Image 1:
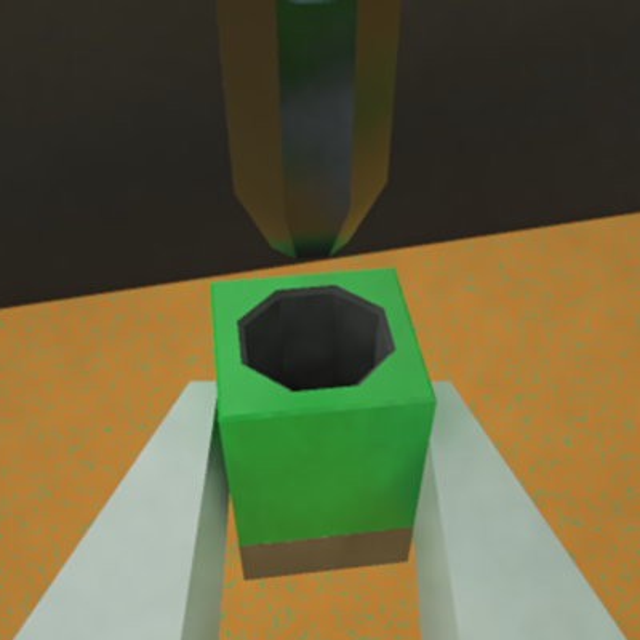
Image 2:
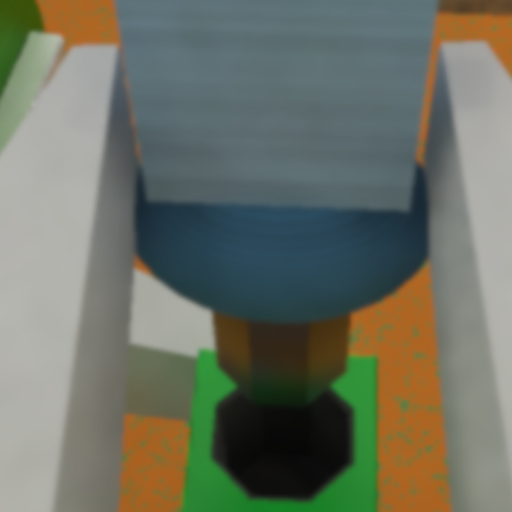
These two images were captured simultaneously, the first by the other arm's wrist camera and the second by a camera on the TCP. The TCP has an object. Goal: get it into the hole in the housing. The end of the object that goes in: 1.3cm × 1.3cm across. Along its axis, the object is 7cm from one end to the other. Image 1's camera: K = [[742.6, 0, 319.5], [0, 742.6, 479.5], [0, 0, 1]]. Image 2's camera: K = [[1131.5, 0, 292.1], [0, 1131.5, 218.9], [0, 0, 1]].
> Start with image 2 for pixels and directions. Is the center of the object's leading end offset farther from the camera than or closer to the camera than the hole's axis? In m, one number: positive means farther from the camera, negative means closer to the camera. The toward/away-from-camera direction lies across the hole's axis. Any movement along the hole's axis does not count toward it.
0.001

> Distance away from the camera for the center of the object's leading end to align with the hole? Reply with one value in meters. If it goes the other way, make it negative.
-0.001

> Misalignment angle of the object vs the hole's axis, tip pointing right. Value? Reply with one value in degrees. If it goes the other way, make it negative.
0

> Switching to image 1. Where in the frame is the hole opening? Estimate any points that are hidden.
[315, 335]

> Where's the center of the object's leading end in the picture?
[308, 234]

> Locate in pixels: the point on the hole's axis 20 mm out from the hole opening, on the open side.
[313, 155]

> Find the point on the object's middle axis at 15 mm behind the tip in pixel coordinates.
[306, 65]

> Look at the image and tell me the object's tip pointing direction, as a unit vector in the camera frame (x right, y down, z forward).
[0.00, 0.61, 0.79]

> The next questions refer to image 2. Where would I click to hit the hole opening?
[283, 433]

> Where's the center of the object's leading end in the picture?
[283, 376]

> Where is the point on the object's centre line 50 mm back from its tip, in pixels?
[279, 32]

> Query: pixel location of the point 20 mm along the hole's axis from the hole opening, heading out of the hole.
[282, 344]

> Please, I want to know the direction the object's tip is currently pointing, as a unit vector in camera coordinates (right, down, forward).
[0.00, 0.60, 0.80]

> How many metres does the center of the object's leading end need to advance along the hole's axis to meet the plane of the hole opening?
0.012 m

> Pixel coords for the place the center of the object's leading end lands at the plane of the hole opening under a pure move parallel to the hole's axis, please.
[284, 428]

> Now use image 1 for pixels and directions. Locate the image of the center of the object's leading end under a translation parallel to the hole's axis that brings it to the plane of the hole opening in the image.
[309, 335]
